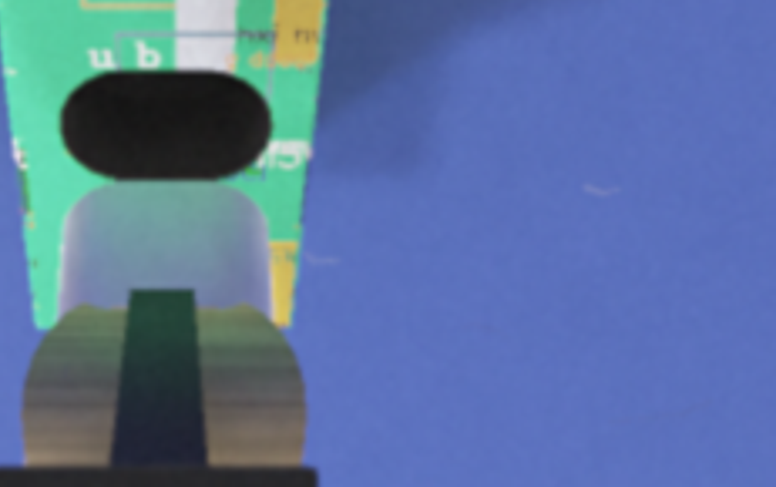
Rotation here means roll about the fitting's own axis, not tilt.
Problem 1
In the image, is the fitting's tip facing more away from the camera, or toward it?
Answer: Away
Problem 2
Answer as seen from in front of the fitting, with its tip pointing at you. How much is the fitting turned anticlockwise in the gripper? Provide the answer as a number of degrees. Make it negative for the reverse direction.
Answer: 0
